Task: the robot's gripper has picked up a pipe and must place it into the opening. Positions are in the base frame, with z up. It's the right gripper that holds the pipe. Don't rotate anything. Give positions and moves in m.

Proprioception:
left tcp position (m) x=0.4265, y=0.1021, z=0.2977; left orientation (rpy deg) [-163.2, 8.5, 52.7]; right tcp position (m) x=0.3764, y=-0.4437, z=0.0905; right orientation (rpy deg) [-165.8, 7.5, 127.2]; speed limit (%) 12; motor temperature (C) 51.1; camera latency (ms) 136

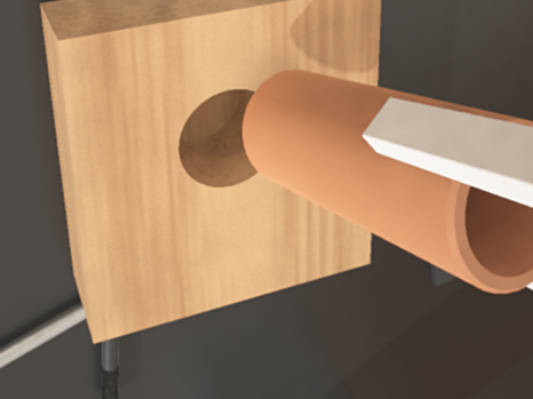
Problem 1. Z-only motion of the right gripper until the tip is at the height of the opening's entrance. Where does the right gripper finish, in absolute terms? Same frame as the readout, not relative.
x=0.3764, y=-0.4437, z=0.0793

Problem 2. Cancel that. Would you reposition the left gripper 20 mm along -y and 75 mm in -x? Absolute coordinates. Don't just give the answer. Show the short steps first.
Now at x=0.4265, y=0.1021, z=0.2977
Move by x=-0.0750, y=-0.0200, z=0.0000
x: 0.4265 - 0.0750 = 0.3515
y: 0.1021 - 0.0200 = 0.0821
z: 0.2977 + 0.0000 = 0.2977
=> x=0.3515, y=0.0821, z=0.2977
